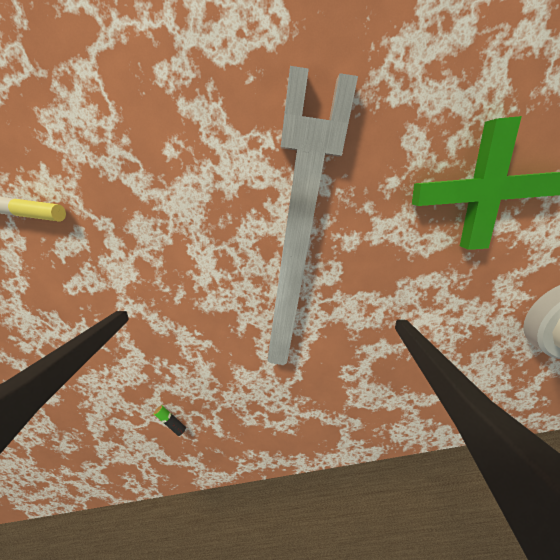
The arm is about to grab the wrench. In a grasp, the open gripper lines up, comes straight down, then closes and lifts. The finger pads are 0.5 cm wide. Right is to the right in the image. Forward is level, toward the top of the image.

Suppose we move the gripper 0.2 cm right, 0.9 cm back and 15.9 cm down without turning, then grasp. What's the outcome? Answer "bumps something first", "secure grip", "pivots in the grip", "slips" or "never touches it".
secure grip

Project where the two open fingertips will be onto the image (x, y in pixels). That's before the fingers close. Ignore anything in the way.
(227, 240) and (332, 243)

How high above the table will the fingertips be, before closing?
0.5 cm

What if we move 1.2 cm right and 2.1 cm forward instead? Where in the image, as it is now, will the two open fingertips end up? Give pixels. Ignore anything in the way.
(147, 265) and (441, 273)

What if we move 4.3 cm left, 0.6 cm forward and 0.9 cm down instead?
(36, 290) and (283, 297)

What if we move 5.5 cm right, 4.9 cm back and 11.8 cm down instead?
(279, 296) and (396, 299)

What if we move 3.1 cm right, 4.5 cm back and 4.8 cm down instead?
(236, 338) and (401, 343)

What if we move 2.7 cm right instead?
(194, 316) and (466, 325)

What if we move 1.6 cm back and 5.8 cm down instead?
(188, 289) and (354, 294)

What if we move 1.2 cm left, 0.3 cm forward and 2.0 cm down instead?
(126, 286) and (353, 293)
